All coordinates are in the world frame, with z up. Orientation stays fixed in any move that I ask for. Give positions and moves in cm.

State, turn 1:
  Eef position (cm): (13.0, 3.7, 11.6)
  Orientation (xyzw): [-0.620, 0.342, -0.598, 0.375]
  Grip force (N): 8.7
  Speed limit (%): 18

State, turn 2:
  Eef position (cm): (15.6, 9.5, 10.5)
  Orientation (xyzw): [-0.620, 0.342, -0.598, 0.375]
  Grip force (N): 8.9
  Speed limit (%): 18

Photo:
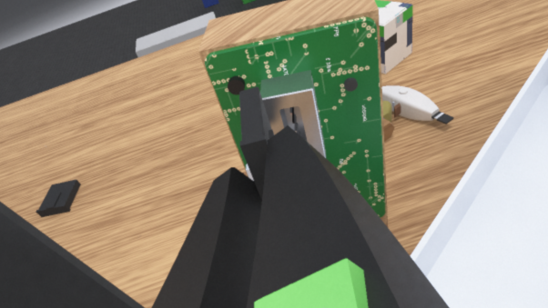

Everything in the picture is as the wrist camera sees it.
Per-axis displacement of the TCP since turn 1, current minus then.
(2.6, 5.8, -1.1)
